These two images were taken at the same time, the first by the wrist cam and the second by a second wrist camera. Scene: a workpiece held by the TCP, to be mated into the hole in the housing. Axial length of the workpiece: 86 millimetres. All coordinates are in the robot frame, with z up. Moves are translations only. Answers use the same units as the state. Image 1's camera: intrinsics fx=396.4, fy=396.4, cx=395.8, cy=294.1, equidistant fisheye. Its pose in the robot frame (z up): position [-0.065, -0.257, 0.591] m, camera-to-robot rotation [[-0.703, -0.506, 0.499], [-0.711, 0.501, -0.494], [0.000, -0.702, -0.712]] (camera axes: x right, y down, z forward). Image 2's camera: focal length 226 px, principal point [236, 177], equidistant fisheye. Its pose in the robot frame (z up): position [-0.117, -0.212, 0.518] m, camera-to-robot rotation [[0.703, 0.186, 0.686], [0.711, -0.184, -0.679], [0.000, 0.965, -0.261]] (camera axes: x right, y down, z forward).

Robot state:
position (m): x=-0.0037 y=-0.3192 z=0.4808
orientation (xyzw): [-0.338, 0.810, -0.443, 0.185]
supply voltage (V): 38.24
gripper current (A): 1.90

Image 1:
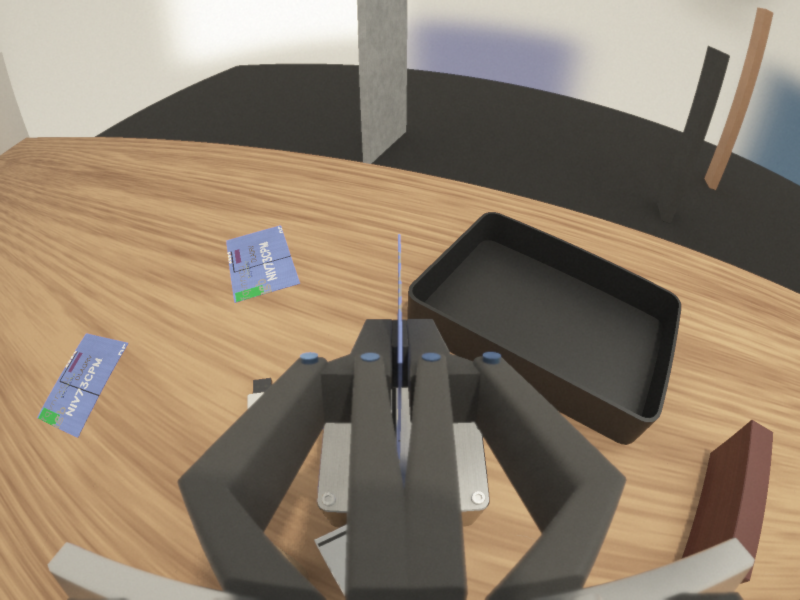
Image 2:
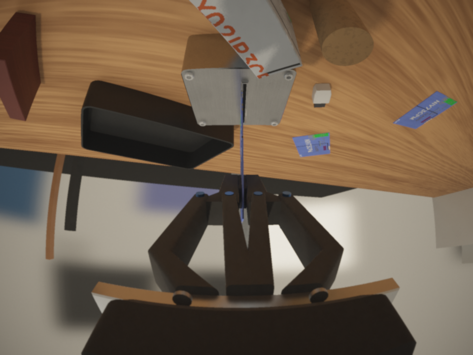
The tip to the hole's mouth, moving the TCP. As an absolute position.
x=-0.0050 y=-0.3150 z=0.4790
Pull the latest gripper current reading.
1.90 A
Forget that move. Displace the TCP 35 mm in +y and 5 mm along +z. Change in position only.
x=0.0000 y=0.0350 z=0.0050
